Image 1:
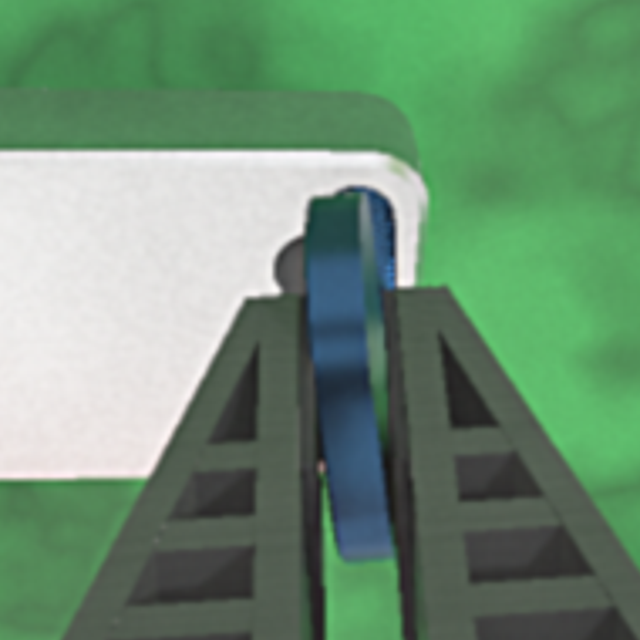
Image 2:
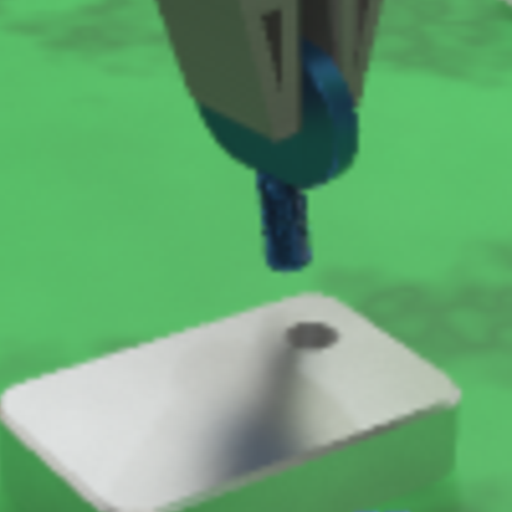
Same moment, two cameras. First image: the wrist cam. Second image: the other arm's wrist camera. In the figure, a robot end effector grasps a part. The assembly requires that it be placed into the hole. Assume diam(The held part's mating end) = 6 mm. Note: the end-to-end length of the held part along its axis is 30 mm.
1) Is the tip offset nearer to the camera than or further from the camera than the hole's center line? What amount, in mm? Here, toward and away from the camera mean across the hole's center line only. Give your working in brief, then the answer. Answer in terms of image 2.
Image 2: tip at [288, 261], hole at [312, 336]
Image 1: tip at [357, 217], hole at [315, 268]
Let g be the gap along the axis, d the offset away from image 2's camera, and s the offset to the right in image 2
s ≈ -3.0 mm
In image 2 it looks 9.1 mm out along the axis: 0.87 g + 0.5 d = 9.1
In image 1 it looks -3.4 mm out along the axis: 0.56 g - 0.6 d + 0.57 s = -3.4
Solving: g = 5.8 mm, d = 8.2 mm
Final answer: further, 8.2 mm
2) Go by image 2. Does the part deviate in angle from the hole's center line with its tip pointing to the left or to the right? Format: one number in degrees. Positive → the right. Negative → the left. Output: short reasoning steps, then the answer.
Tip at [288, 261]
10 mm back along its center line: [281, 189]
If it were straight, that would be at [289, 188]
The difference has a component of 8.5 px to the left
At about 8.27 px/mm, that's 8.5 / 8.27 = 1.0 mm
Its rear end leans asin(1.0 / 10) = 6° that way, so its tip points to the right
Final answer: +6
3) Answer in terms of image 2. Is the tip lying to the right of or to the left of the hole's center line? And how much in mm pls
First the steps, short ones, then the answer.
Tip at [288, 261], hole at [312, 336]
Gap along the axis ≈ 5.8 mm
Pushed straight in, it lands at [288, 302]
Its miss has a component of 24.2 px to the left
Scale that way ≈ 8.06 px/mm
Offset = 24.2 / 8.06 = 3.0 mm
Final answer: left, 3.0 mm
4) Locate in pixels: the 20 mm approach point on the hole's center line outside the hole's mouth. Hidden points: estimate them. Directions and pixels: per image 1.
[334, 426]
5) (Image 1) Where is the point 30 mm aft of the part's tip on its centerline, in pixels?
[351, 461]
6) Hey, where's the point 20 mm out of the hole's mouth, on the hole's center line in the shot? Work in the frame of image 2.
[315, 186]
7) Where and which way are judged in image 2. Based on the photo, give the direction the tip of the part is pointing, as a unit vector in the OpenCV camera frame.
[0.05, 0.79, 0.60]
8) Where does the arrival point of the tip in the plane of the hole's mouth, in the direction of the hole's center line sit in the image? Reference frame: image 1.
[351, 177]
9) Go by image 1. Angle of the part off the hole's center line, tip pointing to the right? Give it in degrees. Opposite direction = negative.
+5
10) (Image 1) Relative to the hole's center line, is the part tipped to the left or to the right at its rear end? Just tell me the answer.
left
